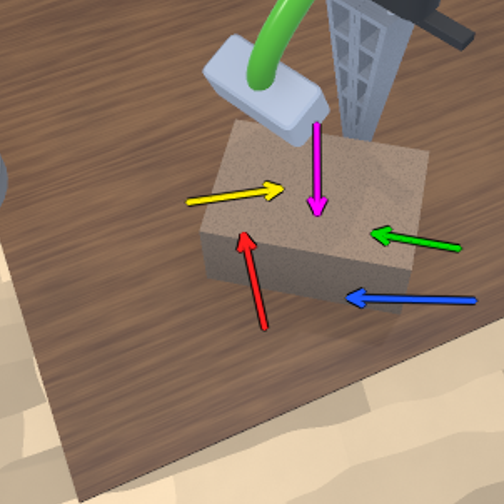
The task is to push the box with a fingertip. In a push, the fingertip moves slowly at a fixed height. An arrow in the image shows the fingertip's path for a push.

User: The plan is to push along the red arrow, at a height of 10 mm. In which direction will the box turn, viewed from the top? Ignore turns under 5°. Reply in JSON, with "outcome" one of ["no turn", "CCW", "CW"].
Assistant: {"outcome": "CW"}
